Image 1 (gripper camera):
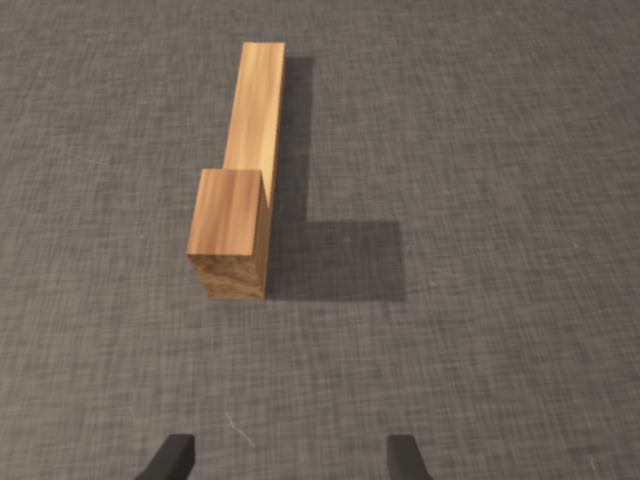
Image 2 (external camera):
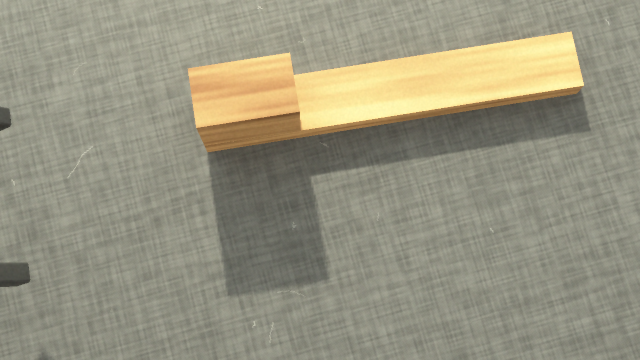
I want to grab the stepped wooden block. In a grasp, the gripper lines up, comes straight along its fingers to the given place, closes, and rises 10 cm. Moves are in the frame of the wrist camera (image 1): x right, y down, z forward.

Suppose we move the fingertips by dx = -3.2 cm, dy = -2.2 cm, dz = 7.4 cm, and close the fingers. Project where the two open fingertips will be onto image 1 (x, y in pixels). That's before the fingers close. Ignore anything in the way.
[165, 323] and [288, 323]

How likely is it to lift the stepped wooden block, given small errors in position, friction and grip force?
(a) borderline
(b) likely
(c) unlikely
c

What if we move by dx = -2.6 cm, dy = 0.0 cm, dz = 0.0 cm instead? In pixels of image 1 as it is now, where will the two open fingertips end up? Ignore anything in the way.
[103, 449] and [294, 449]

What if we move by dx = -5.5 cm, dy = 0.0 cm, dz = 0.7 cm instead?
[15, 439] and [195, 440]

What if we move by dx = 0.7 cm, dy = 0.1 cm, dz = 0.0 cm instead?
[220, 452] and [411, 452]

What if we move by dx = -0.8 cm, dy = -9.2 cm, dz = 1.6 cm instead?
[182, 131] and [352, 130]

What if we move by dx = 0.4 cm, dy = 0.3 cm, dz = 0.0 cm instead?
[211, 461] and [401, 462]
